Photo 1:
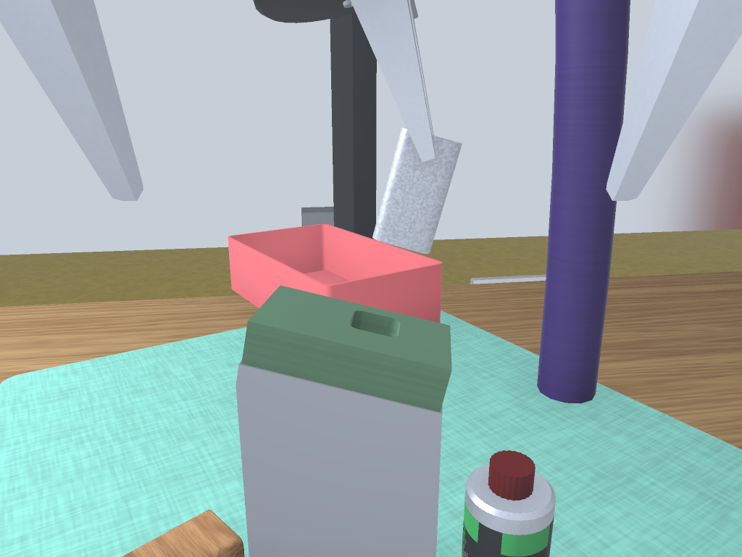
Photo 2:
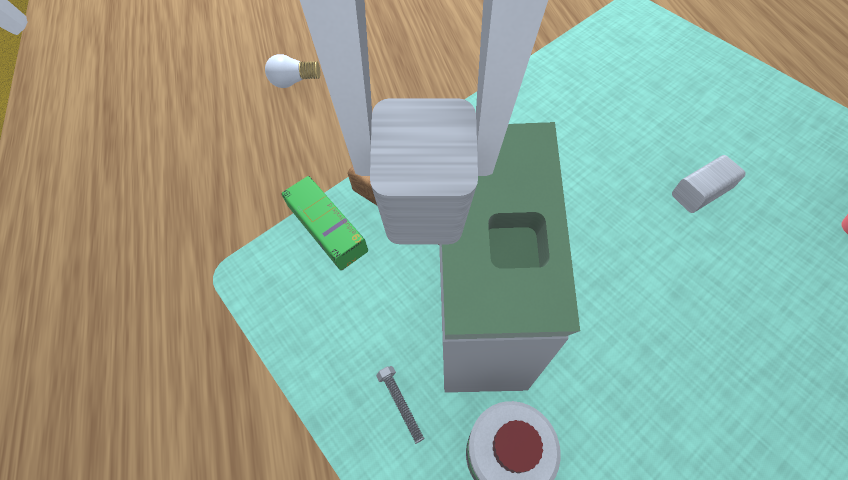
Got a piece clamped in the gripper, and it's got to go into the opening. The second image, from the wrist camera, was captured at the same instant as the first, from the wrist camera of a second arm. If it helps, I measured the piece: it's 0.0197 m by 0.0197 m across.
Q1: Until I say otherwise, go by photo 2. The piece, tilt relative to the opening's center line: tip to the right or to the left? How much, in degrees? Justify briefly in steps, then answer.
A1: Tip at (423,207)
30 mm back along its center line: (423,160)
If it were straight, that would be at (417,153)
The difference has a component of 7.5 px to the right
At about 4.94 px/mm, that's 7.5 / 4.94 = 1.5 mm
Its rear end leans asin(1.5 / 30) = 3° that way, so its tip points to the left
=> 3 deg left
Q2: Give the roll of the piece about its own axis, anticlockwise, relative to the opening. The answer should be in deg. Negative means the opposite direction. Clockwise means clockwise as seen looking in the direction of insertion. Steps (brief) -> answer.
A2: Across its tip, its midline runs from (386,207) to (461,207)
Matched to the opening, that would run from (386,208) to (461,206)
So it's rolled about 1° clockwise
=> -1
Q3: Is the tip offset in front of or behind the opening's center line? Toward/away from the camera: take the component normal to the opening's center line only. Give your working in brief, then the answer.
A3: Photo 2: tip at (423,207), opening at (518,239)
Photo 1: tip at (402,241), opening at (375,323)
Let g be the gap along the axis, d the offset away from photo 2's camera, and s the offset to the right in photo 2
s ≈ -29.8 mm
In photo 2 it looks -3.7 mm out along the axis: 0.33 g + 0.91 d + 0.25 s = -3.7
In photo 1 it looks 29.3 mm out along the axis: 0.92 g + 0.11 d + 0.36 s = 29.3
Solving: g = 45.0 mm, d = -12.2 mm
=> In front
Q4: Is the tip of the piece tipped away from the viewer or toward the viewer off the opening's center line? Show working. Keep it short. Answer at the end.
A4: If it were straight, the piece would be seen about 21° from end-on
It's seen about 18° from end-on
Its rear end leans 21 - 18 = 3° toward the viewer, so its tip points away from the viewer
=> Away
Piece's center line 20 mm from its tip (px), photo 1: (418,184)
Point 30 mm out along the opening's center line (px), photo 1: (390,256)
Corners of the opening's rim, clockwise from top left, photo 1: (355,309), (400,320), (397,338), (347,326)
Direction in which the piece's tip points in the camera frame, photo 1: [-0.25, 0.93, 0.27]
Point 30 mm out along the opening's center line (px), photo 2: (534,209)
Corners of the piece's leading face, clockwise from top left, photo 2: (387,172), (460,172), (462,244), (385,244)
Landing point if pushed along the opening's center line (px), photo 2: (429,253)
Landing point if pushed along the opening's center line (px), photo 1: (376,357)
